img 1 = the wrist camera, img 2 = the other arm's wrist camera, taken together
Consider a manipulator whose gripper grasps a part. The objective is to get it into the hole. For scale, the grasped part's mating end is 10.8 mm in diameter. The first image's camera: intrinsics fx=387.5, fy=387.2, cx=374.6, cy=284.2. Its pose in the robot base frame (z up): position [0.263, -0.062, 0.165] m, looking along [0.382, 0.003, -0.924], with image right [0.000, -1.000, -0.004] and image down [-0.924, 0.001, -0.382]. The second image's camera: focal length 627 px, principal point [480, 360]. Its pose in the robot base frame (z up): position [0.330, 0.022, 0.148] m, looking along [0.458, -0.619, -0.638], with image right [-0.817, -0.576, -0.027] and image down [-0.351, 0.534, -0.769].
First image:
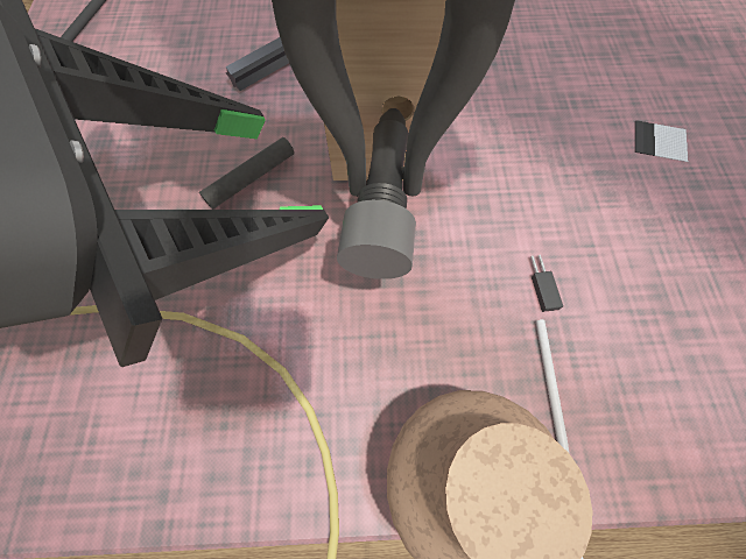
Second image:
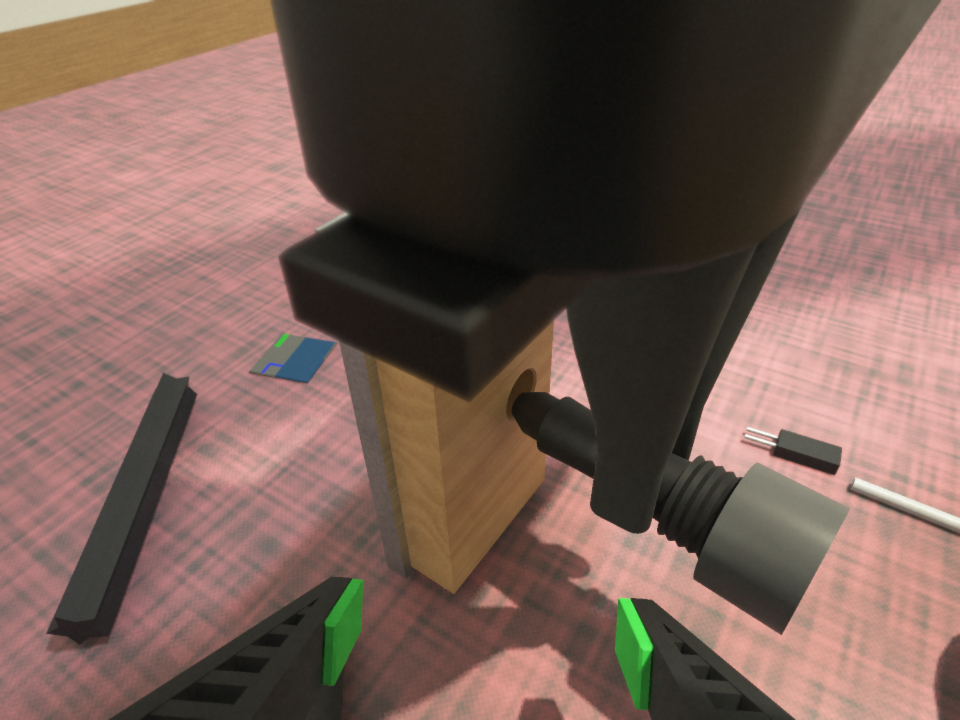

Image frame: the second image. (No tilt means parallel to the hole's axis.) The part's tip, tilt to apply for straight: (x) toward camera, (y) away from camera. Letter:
x
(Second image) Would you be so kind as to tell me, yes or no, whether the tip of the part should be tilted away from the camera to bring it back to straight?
No
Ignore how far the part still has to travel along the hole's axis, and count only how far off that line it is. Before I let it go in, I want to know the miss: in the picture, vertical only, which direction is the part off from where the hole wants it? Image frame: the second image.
Down
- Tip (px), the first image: [393, 114]
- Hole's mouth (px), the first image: [397, 110]
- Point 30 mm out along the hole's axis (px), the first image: [399, 170]
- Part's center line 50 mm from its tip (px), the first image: [380, 218]
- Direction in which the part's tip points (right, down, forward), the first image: [0.11, -0.92, 0.39]
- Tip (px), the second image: [519, 404]
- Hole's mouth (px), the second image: [521, 394]
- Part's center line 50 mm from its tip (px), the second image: [721, 518]
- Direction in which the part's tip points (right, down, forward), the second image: [-0.75, -0.40, 0.53]
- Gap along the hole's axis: 0.5 mm
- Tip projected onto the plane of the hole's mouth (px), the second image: [518, 403]
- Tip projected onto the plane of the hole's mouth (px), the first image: [393, 113]
